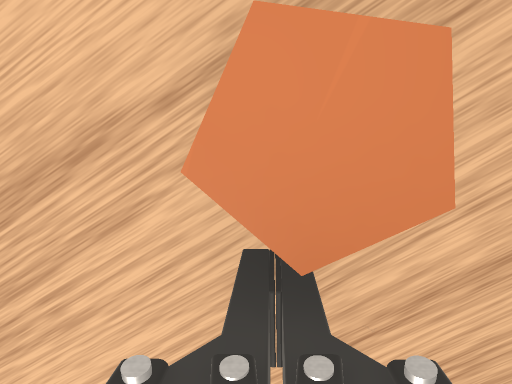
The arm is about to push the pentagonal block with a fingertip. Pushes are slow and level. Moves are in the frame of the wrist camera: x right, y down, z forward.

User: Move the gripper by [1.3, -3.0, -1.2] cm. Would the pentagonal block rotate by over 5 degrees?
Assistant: Yes.

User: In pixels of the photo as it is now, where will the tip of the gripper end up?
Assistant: [337, 159]

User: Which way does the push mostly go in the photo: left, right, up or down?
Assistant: up

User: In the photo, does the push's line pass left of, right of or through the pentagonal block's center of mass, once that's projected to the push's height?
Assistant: Right of it
